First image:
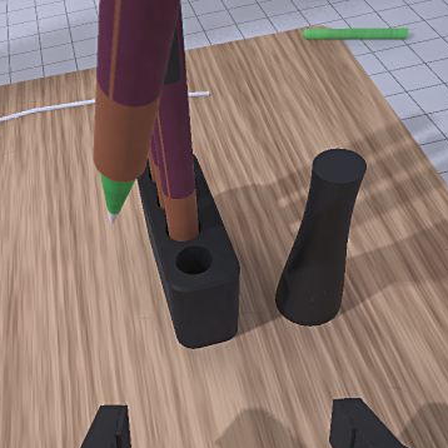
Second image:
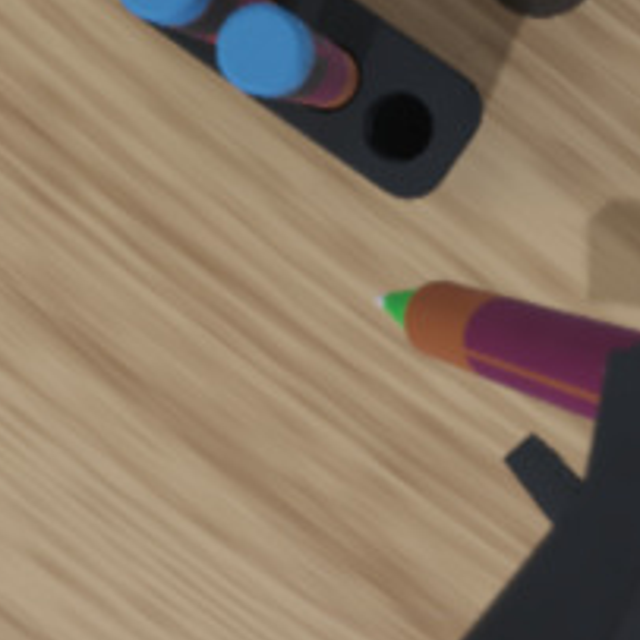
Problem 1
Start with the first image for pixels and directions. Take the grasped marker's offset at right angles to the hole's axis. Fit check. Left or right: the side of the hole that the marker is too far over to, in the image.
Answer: Left

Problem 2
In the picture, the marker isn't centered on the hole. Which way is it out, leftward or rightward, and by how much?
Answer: Leftward, 25 mm

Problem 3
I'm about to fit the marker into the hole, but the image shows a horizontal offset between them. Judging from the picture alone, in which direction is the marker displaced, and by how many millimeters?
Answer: Left, 25 mm.

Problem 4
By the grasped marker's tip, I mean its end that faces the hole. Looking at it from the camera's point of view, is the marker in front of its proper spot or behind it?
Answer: front

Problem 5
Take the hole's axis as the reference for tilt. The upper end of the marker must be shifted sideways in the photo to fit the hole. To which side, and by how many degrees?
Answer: Left, 14°

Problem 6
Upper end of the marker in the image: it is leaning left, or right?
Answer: right

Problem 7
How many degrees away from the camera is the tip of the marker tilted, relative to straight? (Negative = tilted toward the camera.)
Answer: 19°

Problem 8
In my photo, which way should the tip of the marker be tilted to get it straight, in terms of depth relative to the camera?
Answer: Toward the camera
